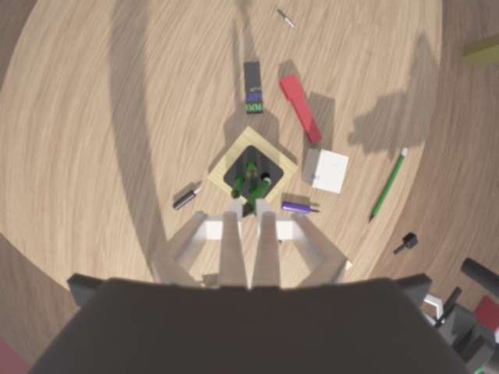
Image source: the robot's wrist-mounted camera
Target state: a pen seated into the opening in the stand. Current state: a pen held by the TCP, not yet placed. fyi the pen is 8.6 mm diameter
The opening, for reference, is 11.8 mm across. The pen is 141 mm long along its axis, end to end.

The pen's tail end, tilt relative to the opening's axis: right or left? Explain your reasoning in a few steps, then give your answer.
Leading end at (266, 181)
50 mm back along its center line: (262, 189)
If it were straight, that would be at (271, 189)
The difference has a component of 9.0 px left
At about 1.05 px/mm, that's 9.0 / 1.05 = 8.6 mm
Its tail end leans asin(8.6 / 50) = 10° that way, so its leading end points right
So: Left
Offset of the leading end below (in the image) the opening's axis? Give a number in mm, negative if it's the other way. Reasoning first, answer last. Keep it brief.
Leading end at (266, 181), opening at (265, 177)
Gap along the axis ≈ 3.6 mm
Pushed straight in, it lands at (266, 181)
Its miss has a component of 4.1 px down in the image
Scale that way ≈ 0.84 px/mm
Offset = 4.1 / 0.84 = 4.9 mm
So: 4.9
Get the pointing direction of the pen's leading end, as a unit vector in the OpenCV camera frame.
[0.17, -0.16, 0.97]
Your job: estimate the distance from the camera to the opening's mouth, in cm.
26.3 cm
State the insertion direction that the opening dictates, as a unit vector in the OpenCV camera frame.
[0.00, -0.17, 0.99]
